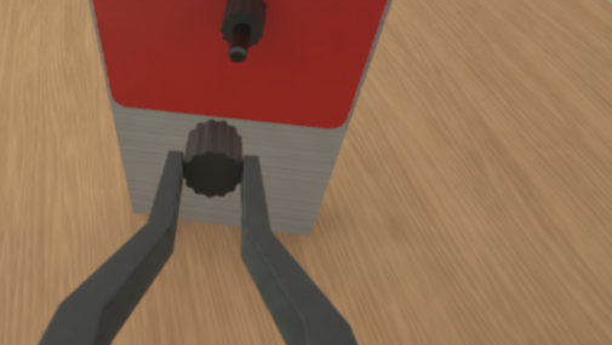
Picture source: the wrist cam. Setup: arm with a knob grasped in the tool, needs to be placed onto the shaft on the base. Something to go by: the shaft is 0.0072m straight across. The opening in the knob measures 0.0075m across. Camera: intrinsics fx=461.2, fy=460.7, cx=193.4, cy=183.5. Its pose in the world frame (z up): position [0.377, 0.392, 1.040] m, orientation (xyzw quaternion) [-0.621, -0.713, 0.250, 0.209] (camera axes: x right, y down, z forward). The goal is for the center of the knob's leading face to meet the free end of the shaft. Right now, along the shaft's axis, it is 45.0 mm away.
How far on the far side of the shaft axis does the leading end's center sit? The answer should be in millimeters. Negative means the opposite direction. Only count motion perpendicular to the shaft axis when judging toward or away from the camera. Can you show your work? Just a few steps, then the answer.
Leading end at (214, 142), shaft at (237, 57)
Gap along the axis ≈ 45.0 mm
Pushed straight on, it lands at (231, 53)
Its miss has a component of 2.2 px closer to the camera
Scale that way ≈ 2.28 px/mm
Offset = 2.2 / 2.28 = 1.0 mm
Final answer: -1.0
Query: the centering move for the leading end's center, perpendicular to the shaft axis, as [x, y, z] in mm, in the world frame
[0.1, 2.2, -1.2]
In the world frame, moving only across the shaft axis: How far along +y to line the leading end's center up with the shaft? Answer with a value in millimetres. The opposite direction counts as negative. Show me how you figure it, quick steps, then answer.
Move right ≈ 2.3 mm, along [0.02, 0.99, -0.10]
Move farther from the camera ≈ 1.0 mm, along [0.00, -0.10, -1.00]
y: 2.3 × 0.99 + 1.0 × -0.1 = 2.2 mm
Final answer: 2.2
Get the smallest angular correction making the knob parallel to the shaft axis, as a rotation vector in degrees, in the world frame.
[0, 12, -6]
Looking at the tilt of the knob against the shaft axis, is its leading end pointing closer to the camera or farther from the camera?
Farther
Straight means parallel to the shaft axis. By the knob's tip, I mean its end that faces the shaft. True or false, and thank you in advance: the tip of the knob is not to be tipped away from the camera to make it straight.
True
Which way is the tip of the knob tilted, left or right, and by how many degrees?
Left, 4 degrees
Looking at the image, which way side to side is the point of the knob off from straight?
Left
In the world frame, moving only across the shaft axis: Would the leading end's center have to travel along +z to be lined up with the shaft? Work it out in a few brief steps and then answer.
Move right ≈ 2.3 mm, along [0.02, 0.99, -0.10]
Move farther from the camera ≈ 1.0 mm, along [0.00, -0.10, -1.00]
z: 2.3 × -0.1 + 1.0 × -1.0 = -1.2 mm
Final answer: No
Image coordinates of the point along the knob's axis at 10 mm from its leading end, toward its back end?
(213, 162)
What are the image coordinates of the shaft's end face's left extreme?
(230, 55)
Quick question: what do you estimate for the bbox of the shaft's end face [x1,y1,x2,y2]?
[230, 51, 243, 62]
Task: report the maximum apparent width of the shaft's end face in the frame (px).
13
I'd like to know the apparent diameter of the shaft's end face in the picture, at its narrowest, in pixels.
11
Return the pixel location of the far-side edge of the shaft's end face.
(236, 62)
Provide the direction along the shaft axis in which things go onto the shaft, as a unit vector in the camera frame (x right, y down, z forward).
[0.17, -0.78, 0.61]
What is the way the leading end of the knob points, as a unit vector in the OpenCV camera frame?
[0.07, -0.65, 0.76]
